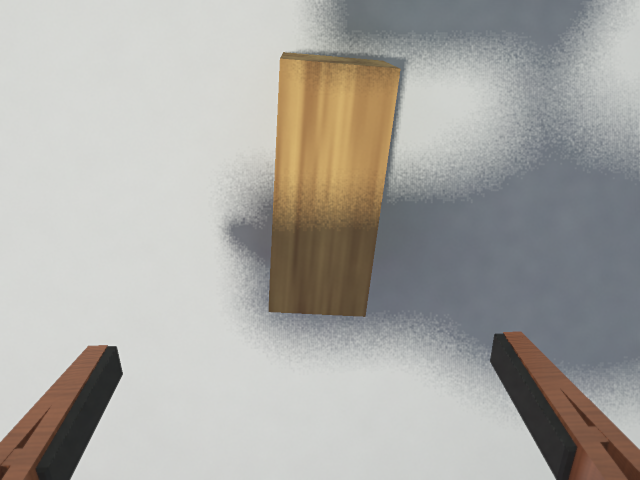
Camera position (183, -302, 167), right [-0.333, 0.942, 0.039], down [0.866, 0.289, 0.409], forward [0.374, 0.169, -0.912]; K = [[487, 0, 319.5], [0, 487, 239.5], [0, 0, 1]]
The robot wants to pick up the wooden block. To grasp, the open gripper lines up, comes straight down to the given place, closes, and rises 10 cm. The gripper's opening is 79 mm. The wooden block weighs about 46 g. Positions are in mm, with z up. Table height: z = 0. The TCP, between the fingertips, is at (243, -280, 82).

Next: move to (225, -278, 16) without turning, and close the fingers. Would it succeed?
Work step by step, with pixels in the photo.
Open fingertips: (206, 188) and (449, 182)
Their height above the table: 16 mm
Way in: clear.
The fingers overlap it by 14 mm from their tips.
Width at the pads: 32 mm
Once gripped, the pads press on it about 5° from head-on.
Weight: about 46 g
Center of mass: (325, 187), 2 mm horizontally from the middle of where it's gripped
The pads can hold that.
Answer: Yes
